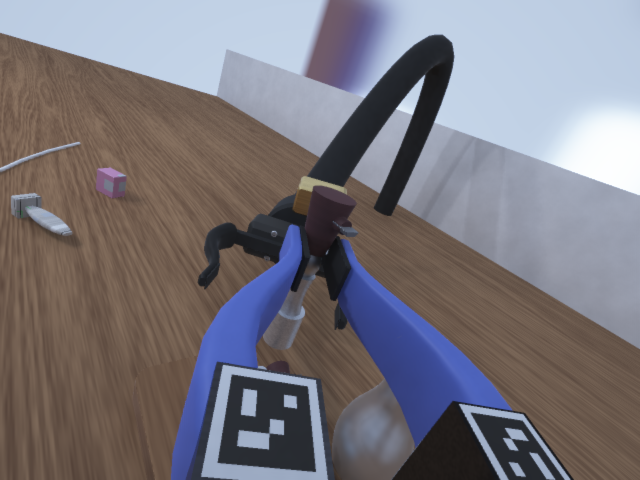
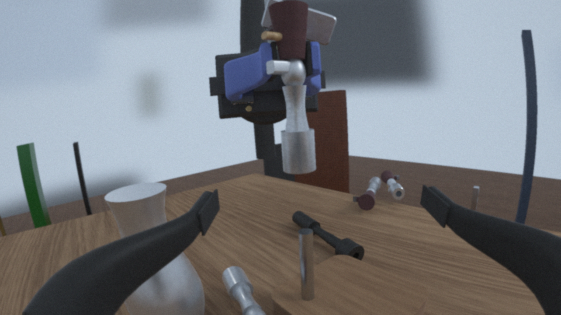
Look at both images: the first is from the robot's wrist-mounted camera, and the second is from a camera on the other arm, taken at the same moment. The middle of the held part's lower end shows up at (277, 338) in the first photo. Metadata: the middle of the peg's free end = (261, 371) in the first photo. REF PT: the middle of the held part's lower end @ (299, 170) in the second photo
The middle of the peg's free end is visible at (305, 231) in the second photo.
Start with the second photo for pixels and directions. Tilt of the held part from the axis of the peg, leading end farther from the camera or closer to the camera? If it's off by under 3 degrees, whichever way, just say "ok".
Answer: ok
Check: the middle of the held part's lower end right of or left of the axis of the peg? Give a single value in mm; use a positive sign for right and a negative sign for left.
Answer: -1.1
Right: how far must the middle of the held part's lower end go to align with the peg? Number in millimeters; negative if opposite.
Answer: +1.1
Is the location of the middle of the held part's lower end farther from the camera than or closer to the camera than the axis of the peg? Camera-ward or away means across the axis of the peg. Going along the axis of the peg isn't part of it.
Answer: farther
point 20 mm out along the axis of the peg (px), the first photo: (272, 344)
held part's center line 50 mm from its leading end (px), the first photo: (313, 249)
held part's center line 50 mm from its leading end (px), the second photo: (292, 59)
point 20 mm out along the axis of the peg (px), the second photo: (303, 191)
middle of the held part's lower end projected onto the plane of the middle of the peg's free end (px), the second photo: (302, 227)
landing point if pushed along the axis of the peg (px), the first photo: (261, 379)
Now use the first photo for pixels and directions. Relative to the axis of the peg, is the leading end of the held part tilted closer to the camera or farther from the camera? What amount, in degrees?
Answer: closer, 1 degree
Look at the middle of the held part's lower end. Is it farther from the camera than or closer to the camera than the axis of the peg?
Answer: closer
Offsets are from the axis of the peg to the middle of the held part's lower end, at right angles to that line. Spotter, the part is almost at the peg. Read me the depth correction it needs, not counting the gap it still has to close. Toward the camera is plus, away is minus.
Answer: -4.7 mm
